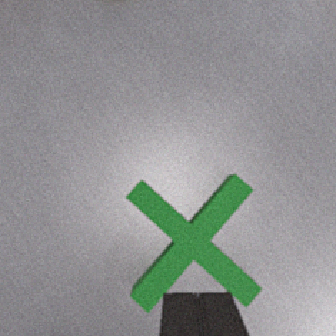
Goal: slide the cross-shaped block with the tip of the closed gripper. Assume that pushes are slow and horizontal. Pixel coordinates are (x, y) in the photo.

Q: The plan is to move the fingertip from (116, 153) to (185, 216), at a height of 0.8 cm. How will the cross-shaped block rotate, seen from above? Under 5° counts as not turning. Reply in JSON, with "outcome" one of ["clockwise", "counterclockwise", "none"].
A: {"outcome": "clockwise"}
